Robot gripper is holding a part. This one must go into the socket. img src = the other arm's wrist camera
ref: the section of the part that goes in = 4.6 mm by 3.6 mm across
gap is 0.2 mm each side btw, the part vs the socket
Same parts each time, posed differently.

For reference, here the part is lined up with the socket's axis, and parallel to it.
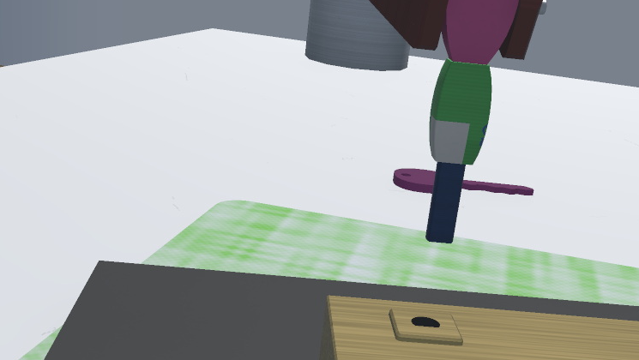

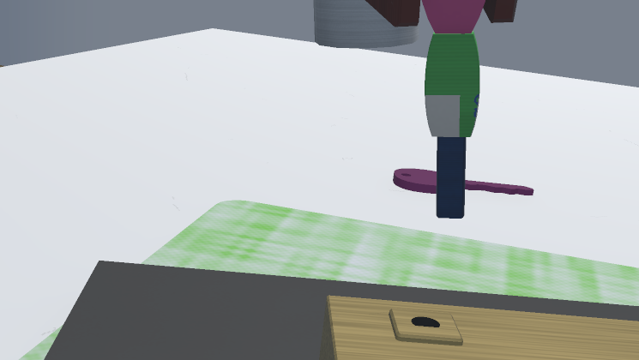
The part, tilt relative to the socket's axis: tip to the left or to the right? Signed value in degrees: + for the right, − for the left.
8

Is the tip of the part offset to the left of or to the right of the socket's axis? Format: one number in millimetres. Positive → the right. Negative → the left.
1

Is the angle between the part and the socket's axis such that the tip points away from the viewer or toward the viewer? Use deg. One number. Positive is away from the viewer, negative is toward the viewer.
3

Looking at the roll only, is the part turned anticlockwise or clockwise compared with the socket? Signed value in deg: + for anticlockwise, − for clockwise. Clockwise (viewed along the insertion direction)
-12
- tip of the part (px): [450, 215]
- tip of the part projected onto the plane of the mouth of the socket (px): [432, 325]

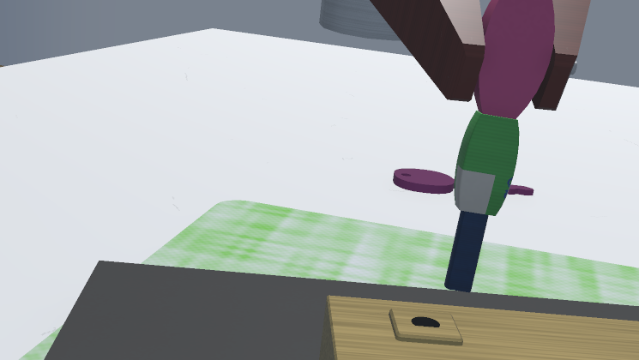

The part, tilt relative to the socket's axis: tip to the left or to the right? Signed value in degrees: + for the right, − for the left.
-3

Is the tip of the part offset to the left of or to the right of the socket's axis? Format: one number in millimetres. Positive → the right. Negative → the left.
4

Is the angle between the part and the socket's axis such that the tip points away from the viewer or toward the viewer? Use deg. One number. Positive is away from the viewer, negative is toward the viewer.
-4

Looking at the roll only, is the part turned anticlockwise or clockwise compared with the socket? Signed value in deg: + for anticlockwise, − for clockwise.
-2
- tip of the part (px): [457, 288]
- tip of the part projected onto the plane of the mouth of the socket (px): [450, 327]

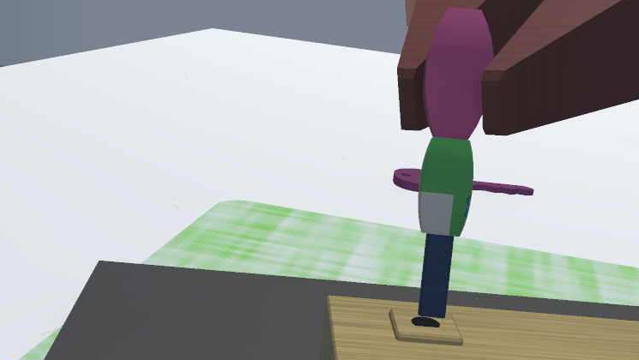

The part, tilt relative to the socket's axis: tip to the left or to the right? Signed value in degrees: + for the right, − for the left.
3

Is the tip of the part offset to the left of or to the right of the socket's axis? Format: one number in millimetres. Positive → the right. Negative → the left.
1

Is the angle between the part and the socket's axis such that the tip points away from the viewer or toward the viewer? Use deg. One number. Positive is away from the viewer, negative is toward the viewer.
-16

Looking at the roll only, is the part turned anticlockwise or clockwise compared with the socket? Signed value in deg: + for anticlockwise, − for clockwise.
-7
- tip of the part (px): [431, 316]
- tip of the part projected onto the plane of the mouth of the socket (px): [428, 331]

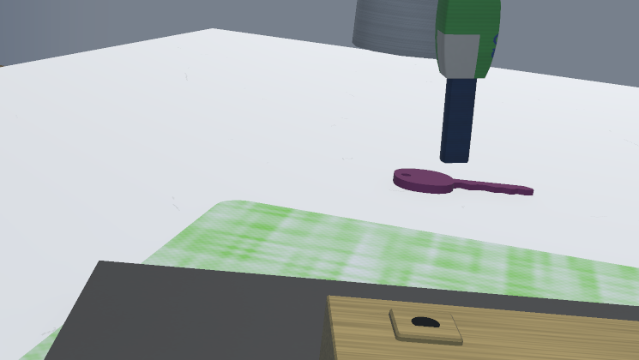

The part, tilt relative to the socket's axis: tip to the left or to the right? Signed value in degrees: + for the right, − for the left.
4

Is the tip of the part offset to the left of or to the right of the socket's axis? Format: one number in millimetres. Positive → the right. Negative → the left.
0

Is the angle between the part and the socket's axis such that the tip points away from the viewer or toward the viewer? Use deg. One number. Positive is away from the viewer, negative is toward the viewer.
5

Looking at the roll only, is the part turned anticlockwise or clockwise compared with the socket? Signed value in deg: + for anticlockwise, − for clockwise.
6
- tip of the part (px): [453, 160]
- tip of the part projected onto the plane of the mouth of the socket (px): [426, 326]

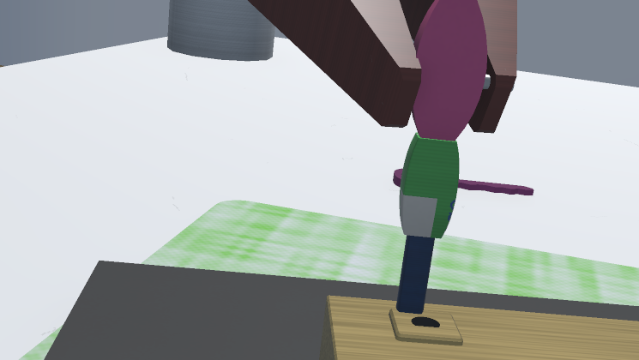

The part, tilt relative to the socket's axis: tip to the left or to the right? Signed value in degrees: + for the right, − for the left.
0

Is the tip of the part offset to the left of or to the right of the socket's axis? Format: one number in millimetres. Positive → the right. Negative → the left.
-3

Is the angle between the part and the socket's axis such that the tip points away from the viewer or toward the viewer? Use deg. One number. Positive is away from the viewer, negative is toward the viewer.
0

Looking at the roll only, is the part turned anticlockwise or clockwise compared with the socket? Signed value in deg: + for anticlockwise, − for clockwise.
-2
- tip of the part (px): [409, 310]
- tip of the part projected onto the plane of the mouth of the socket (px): [406, 328]

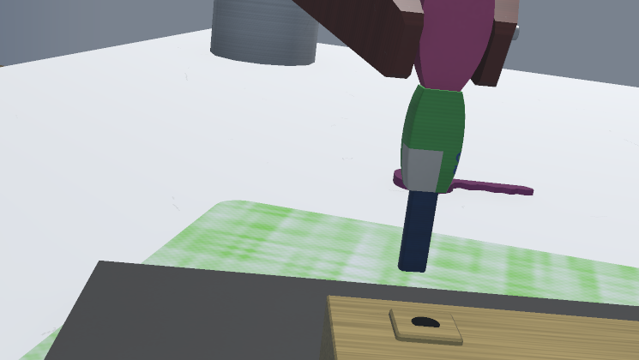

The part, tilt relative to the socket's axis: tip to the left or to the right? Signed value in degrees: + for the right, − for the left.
0

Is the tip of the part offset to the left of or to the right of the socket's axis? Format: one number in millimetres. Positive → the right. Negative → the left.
-4

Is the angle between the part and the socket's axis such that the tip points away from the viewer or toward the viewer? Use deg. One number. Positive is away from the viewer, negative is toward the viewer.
0

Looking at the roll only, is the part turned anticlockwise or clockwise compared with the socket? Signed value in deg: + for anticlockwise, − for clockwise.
5
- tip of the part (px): [411, 269]
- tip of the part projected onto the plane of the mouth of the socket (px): [401, 331]

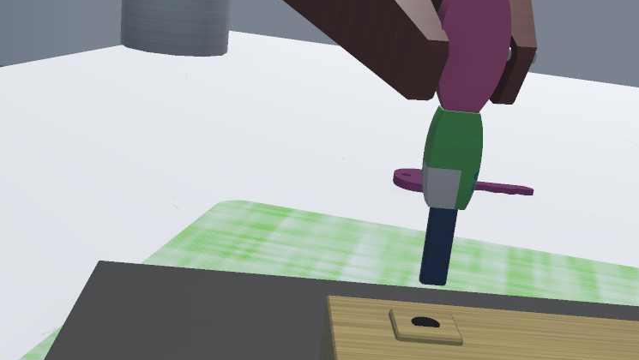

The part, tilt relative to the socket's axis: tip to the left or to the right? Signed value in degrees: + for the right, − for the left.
0

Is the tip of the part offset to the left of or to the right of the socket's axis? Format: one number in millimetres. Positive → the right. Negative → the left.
0

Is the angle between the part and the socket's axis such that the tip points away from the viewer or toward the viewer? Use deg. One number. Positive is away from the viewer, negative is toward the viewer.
0

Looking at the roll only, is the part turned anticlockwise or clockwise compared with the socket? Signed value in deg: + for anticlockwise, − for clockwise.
0
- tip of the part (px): [432, 282]
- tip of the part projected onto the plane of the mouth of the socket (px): [425, 323]
